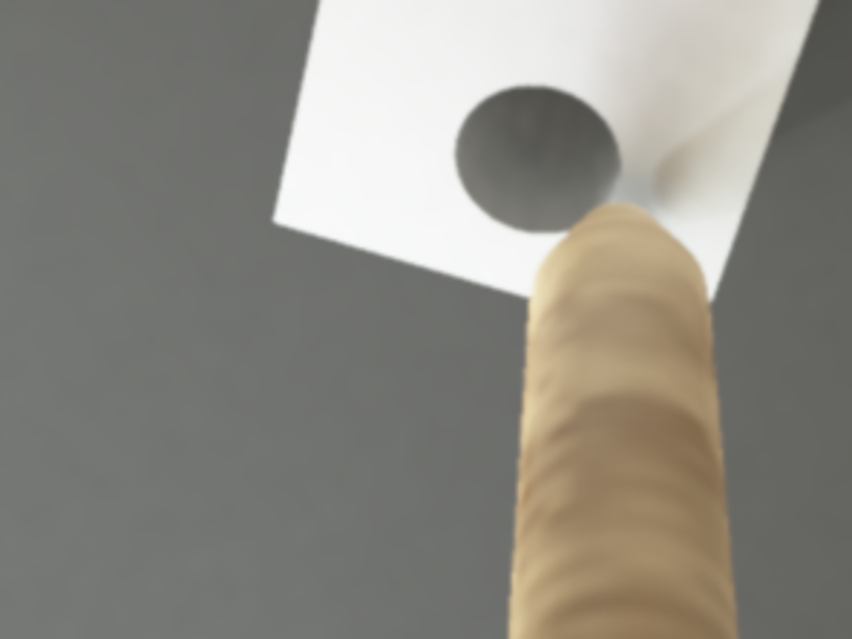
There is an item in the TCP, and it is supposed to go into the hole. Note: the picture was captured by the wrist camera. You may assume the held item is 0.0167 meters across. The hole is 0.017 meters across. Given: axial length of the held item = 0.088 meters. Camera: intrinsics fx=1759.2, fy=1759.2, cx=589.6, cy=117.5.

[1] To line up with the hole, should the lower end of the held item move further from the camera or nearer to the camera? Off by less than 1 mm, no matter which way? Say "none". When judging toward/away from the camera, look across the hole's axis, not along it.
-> Nearer
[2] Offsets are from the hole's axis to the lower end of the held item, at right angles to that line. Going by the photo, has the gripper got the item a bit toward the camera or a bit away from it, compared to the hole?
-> A bit away from the camera, 3.7 mm.
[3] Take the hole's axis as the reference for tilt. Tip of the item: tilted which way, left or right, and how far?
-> 7° to the left
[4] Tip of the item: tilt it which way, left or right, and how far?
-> 7° to the right
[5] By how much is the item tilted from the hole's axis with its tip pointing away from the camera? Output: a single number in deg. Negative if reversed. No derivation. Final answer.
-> -3
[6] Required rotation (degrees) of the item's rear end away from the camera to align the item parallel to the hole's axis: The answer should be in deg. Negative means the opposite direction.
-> -3
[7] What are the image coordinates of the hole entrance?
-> (537, 161)
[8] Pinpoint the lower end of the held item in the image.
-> (618, 236)
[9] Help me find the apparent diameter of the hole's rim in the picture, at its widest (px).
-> 169 px
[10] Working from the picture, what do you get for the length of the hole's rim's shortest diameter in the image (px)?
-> 148 px
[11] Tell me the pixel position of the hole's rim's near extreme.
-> (555, 87)
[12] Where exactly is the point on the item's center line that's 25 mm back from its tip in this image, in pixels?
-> (620, 397)
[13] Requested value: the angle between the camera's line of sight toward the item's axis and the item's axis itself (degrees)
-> 34°
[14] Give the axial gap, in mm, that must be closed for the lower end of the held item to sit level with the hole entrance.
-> 3.8 mm
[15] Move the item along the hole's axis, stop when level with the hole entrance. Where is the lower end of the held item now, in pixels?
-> (622, 217)
